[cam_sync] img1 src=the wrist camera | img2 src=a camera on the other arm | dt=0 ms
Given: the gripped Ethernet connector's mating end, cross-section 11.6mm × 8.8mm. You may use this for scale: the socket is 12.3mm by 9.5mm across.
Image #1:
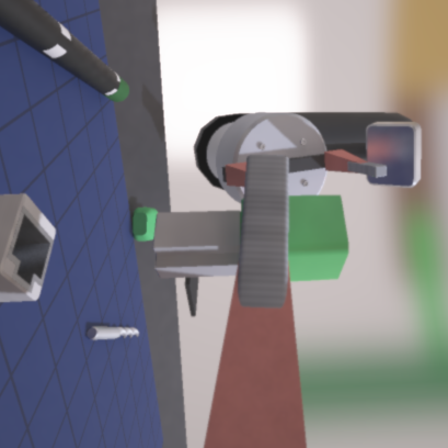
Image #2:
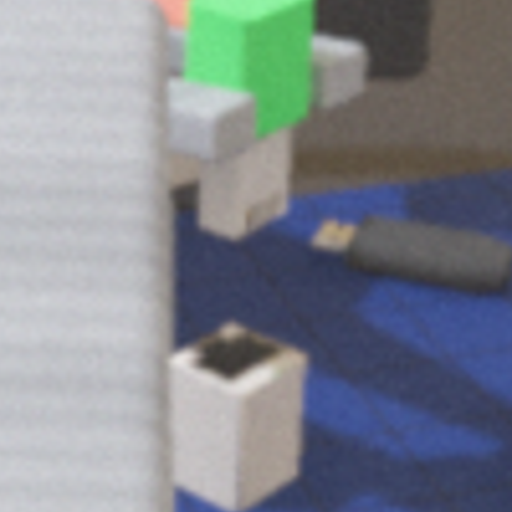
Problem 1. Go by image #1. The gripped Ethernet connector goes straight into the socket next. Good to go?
Yes. It's lined up and straight, so slide it straight in.
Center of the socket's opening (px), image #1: (32, 247)
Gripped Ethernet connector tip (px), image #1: (159, 243)
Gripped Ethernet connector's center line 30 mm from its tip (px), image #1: (322, 238)
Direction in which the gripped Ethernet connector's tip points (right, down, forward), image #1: [-1.00, 0.02, -0.05]
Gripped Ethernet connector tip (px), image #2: (242, 219)
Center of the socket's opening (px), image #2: (237, 357)
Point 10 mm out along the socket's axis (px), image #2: (240, 297)
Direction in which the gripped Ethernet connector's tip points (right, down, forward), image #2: [0.02, 0.86, 0.51]
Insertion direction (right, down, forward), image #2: [0.01, 0.86, 0.51]
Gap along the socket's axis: 23 mm
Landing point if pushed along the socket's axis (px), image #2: (236, 357)
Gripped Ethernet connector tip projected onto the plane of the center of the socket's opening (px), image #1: (33, 248)
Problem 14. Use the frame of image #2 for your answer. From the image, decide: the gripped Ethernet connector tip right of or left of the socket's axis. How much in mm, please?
0 mm
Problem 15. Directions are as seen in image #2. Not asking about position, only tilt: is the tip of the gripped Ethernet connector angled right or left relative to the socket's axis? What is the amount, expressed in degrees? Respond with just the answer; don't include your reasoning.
0°
